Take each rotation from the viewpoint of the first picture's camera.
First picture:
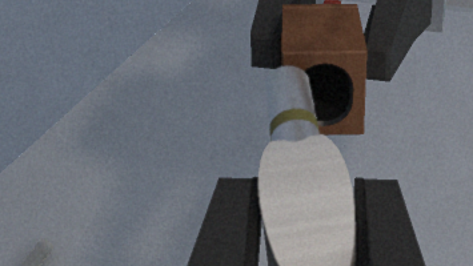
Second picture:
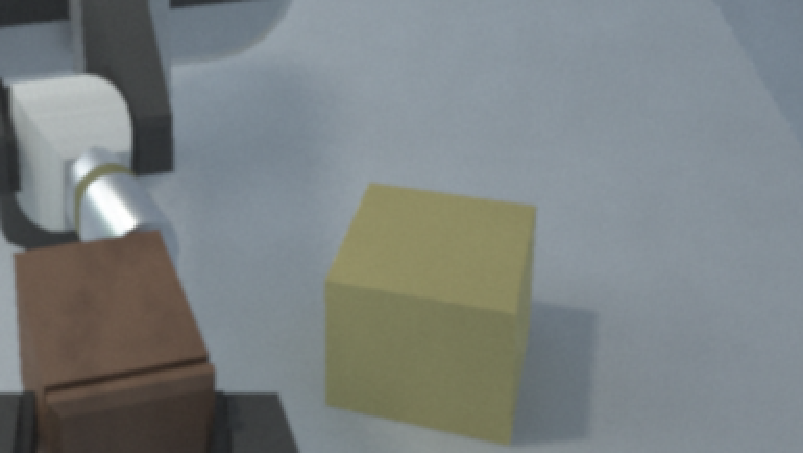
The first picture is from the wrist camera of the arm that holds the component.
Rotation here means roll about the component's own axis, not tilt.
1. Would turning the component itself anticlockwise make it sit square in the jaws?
no
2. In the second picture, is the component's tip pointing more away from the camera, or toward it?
toward
